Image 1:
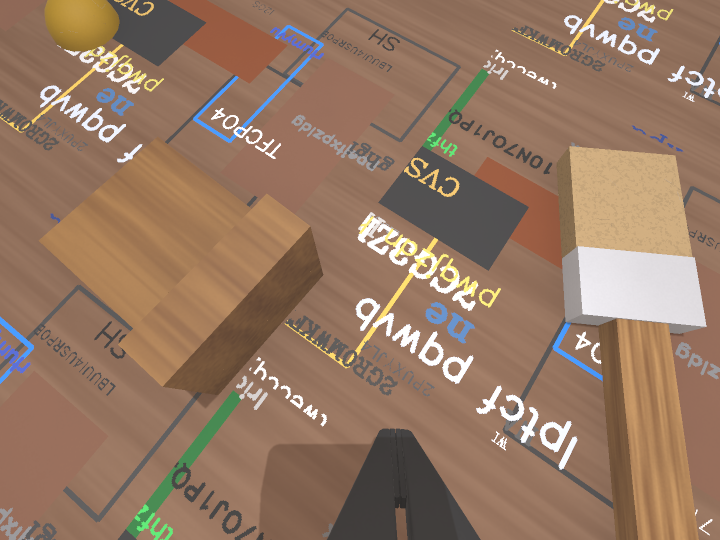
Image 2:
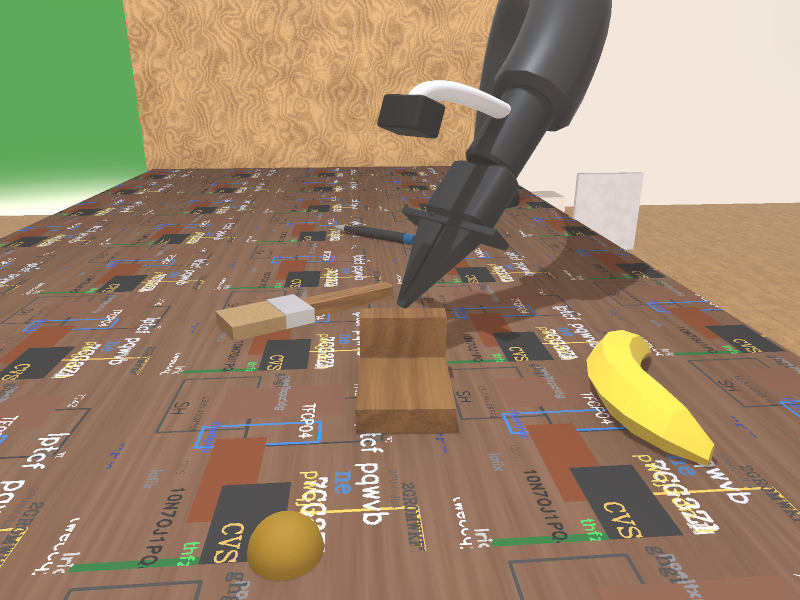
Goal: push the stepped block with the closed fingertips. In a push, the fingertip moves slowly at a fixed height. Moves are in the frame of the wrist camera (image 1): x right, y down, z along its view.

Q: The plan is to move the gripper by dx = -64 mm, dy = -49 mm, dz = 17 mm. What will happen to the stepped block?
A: It slides along with almost no turn.

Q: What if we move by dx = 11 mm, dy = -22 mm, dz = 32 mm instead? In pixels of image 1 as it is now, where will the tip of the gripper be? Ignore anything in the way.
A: (416, 340)
